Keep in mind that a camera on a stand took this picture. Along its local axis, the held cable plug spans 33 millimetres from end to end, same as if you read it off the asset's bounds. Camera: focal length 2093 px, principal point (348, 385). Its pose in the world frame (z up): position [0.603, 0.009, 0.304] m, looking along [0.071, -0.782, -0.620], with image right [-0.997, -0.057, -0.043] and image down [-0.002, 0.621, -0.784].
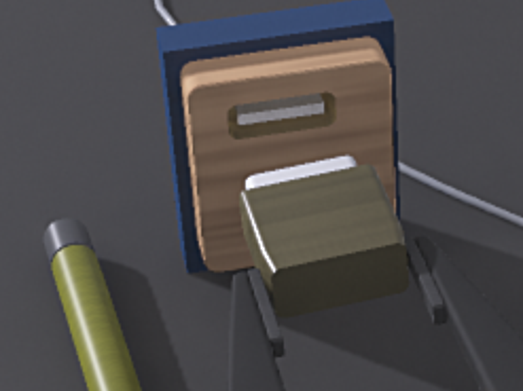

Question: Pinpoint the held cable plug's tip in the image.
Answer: (301, 181)
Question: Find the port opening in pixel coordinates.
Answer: (282, 115)
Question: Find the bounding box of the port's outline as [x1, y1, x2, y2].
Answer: [226, 90, 337, 140]
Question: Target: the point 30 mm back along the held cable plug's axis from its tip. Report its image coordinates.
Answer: (336, 270)
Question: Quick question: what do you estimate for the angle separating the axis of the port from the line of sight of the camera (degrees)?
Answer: 32°
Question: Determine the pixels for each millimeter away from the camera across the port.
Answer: 4.3
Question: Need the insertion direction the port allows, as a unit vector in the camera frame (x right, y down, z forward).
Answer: [-0.21, -0.60, 0.77]
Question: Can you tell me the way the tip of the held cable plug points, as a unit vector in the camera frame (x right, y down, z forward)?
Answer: [-0.23, -0.61, 0.75]
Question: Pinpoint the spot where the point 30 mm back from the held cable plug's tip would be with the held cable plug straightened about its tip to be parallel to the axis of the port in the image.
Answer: (332, 267)
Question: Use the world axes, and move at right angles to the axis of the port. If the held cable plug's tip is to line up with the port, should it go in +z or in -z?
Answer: +z
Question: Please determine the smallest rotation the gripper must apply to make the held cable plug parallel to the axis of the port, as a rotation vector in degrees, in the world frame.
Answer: [1, 0, -1]
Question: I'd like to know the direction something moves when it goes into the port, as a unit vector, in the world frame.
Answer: [0.26, -0.97, 0.00]
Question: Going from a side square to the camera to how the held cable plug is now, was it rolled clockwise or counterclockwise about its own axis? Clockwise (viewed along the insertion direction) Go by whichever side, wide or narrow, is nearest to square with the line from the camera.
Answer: Clockwise
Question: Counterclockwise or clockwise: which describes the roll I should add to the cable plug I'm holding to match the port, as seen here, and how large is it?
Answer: Clockwise, 3°.
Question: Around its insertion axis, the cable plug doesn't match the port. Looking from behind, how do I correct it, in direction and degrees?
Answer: Clockwise by 3°
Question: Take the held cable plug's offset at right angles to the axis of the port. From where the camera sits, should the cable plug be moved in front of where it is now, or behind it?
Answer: in front
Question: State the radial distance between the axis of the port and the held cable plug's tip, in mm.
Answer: 1.7 mm
